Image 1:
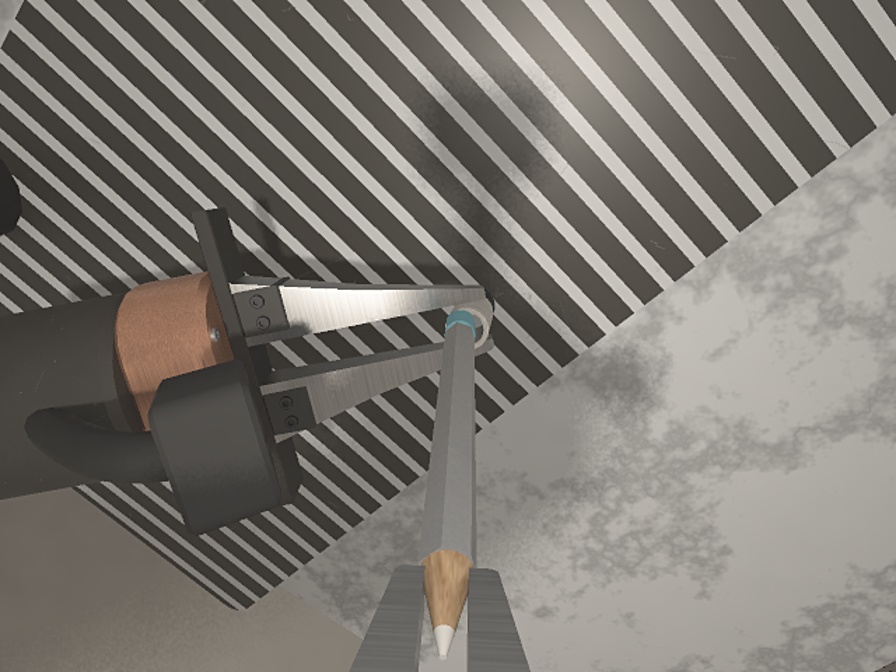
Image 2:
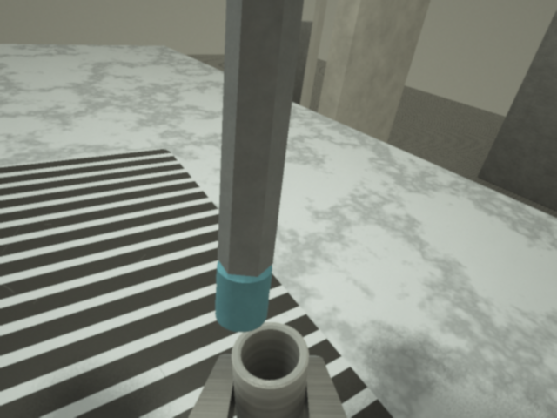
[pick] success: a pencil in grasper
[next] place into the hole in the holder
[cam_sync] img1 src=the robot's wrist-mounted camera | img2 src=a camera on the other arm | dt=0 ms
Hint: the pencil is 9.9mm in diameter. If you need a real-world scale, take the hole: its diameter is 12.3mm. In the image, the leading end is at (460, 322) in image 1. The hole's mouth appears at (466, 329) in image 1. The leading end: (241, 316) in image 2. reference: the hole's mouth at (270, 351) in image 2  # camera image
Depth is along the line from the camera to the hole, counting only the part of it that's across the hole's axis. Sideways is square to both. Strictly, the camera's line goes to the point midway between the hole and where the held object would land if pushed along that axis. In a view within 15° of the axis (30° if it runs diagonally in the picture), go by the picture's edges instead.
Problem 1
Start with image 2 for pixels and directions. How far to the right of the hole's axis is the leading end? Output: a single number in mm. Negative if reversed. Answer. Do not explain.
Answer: -5.7

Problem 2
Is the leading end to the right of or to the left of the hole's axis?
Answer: Left

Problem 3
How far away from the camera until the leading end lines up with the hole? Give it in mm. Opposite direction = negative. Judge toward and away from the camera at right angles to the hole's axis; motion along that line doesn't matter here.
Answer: -0.6

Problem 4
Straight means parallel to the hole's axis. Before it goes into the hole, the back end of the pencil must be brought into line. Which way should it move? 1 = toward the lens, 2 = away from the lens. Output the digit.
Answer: 1

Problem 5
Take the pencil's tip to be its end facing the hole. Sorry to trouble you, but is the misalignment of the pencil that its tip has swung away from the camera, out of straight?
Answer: No

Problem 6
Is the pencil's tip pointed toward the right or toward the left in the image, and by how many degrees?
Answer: Toward the left, 5°
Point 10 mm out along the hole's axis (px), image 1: (463, 338)
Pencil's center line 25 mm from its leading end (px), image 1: (459, 350)
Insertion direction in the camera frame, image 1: [0.14, -0.30, 0.94]
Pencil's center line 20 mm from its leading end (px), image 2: (247, 226)
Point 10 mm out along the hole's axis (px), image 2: (270, 317)
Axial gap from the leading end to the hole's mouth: 9.9 mm
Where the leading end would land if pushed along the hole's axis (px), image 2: (242, 350)
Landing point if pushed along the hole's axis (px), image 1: (463, 314)

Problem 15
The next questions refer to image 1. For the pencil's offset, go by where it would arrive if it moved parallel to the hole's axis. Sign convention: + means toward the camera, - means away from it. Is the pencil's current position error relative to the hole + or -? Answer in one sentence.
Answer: The error is +.

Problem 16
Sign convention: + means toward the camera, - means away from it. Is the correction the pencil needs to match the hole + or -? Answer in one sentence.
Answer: The correction is -.
